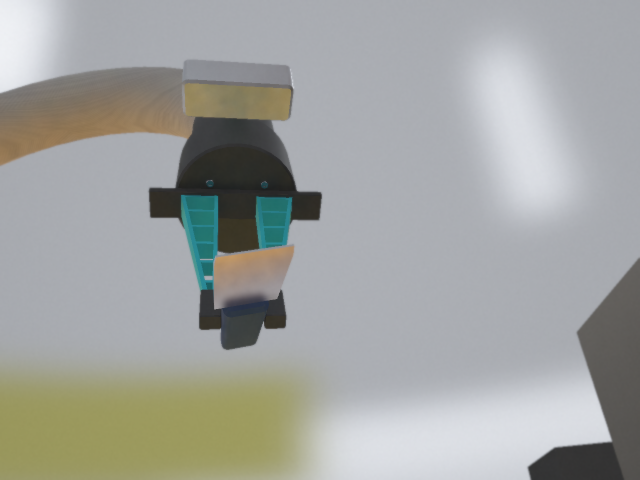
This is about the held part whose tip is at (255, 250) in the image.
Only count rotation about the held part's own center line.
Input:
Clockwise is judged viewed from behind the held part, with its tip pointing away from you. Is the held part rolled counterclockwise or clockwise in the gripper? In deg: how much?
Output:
clockwise, 9°
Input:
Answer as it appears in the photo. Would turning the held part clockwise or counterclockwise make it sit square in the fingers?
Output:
clockwise
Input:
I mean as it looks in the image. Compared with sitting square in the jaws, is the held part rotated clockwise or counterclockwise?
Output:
counterclockwise
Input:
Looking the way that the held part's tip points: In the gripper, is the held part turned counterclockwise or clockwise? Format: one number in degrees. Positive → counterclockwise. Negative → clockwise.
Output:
-9
